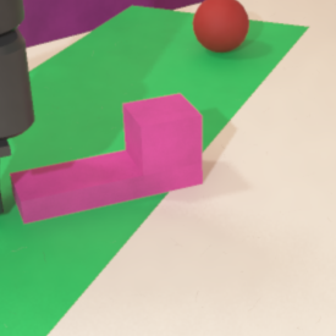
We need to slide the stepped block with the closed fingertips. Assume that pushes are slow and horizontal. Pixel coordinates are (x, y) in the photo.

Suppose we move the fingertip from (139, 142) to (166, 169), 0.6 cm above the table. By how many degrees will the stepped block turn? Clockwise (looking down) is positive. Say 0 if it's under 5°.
29
